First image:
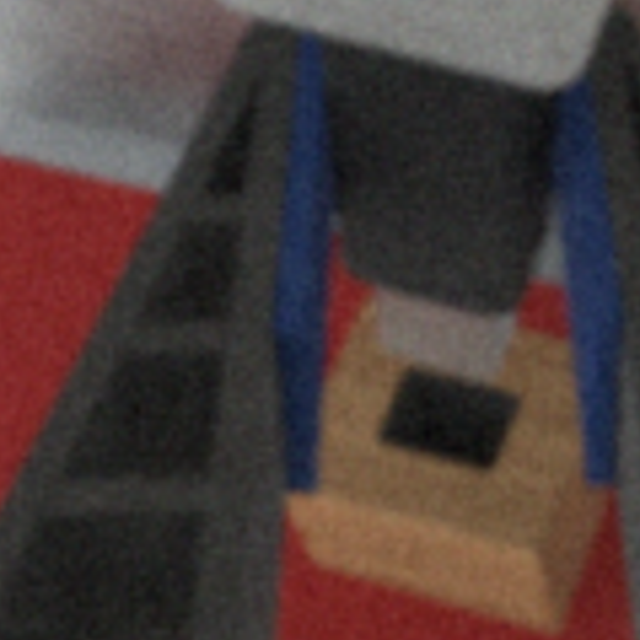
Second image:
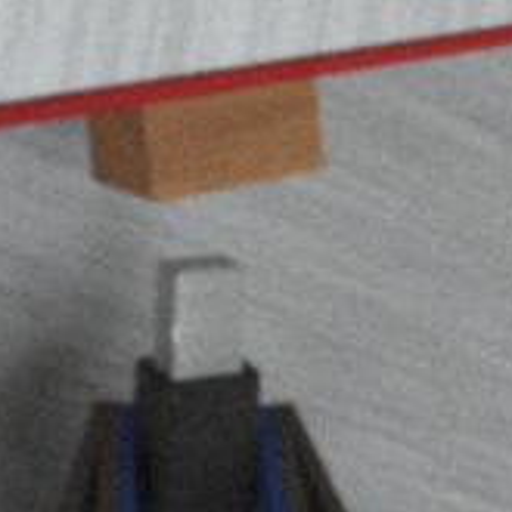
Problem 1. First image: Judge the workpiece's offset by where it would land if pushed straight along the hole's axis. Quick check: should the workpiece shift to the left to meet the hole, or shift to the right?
It should shift to the left.
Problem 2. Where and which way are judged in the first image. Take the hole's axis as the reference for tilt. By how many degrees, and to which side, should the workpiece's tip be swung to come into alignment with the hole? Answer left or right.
8 degrees, right
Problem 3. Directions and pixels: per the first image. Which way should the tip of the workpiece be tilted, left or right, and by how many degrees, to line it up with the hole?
Right, 8 degrees
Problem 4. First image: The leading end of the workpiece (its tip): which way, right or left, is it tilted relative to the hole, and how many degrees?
Left, 8°
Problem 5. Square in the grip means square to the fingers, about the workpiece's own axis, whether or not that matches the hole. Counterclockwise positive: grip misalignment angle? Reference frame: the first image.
-20°
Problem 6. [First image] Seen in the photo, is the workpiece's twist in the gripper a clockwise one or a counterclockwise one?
It's a clockwise twist.
